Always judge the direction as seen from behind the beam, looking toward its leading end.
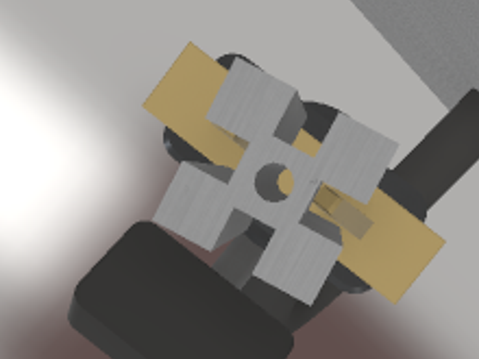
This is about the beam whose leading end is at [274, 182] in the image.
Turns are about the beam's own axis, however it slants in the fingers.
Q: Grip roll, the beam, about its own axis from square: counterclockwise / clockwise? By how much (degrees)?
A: Clockwise, 10°
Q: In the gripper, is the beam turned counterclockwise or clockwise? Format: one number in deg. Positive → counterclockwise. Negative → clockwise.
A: -10
